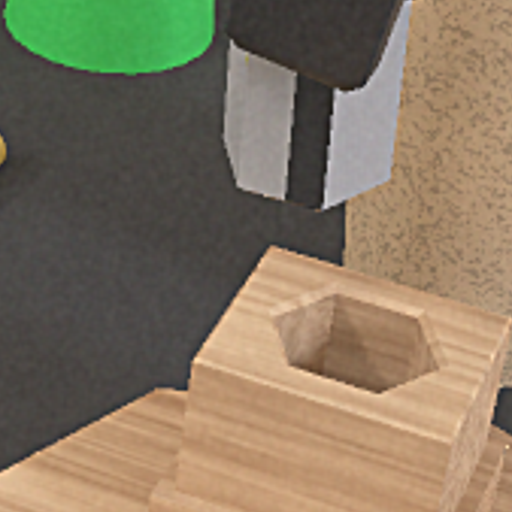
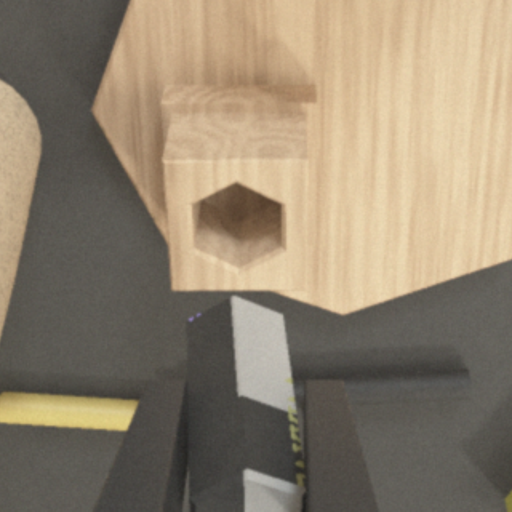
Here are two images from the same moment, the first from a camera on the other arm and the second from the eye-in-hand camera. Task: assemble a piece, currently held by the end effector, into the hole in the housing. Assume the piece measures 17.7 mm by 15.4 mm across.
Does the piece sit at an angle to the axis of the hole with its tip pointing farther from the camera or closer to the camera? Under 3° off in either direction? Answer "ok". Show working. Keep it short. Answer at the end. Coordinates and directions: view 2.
If it were straight, the piece would be seen about 39° from end-on
It's seen about 41° from end-on
Its rear end leans 41 - 39 = 2° farther from the camera, so its tip points closer to the camera
Final answer: ok
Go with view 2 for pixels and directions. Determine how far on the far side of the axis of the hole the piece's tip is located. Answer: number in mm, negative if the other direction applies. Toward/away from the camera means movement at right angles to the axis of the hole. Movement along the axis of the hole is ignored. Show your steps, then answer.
View 2: tip at (235, 335), hole at (237, 228)
View 1: tip at (304, 164), hole at (356, 336)
Let g be the gap along the axis, d the offset away from view 2's camera, and s the offset to the right in view 2
s ≈ 1.0 mm
In view 2 it looks 17.3 mm out along the axis: 0.55 g + 0.83 d = 17.3
In view 1 it looks 16.4 mm out along the axis: 0.82 g + 0.16 d - 0.55 s = 16.4
Solving: g = 19.1 mm, d = 8.2 mm
Final answer: 8.2
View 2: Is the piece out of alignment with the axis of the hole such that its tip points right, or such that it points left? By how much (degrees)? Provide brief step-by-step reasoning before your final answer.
Tip at (235, 335)
30 mm back along its center line: (246, 481)
If it were straight, that would be at (225, 478)
The difference has a component of 21.2 px right
At about 7.32 px/mm, that's 21.2 / 7.32 = 2.9 mm
Its rear end leans asin(2.9 / 30) = 6° that way, so its tip points left
Final answer: 6° left
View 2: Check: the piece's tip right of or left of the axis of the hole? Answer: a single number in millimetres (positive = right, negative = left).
1.0
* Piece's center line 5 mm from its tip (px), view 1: (308, 125)
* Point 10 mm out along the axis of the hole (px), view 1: (370, 258)
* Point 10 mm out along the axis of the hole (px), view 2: (234, 261)
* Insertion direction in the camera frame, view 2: [0.00, -0.47, 0.89]
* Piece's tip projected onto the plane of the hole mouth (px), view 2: (240, 266)
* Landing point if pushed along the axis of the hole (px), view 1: (280, 315)
